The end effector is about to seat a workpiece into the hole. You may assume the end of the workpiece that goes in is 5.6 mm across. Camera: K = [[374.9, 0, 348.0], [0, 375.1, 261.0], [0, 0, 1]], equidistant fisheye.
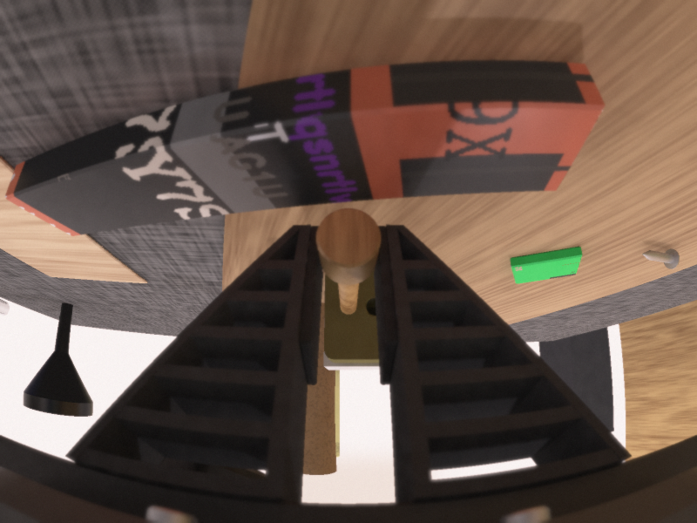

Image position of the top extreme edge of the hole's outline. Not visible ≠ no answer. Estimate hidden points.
(375, 297)

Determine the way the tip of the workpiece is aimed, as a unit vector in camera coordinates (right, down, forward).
[0.00, 0.32, 0.95]

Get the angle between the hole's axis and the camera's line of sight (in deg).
12.6°

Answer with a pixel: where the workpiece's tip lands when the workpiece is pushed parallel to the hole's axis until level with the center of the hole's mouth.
(348, 306)

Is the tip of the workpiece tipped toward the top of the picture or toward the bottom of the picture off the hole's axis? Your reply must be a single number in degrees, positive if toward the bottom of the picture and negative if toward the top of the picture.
0.0

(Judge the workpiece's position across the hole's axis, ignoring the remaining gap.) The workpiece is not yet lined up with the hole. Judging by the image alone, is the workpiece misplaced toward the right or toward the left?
Toward the left

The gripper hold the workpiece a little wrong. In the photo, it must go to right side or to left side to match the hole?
Right side

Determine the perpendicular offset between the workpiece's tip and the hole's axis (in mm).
9.2 mm
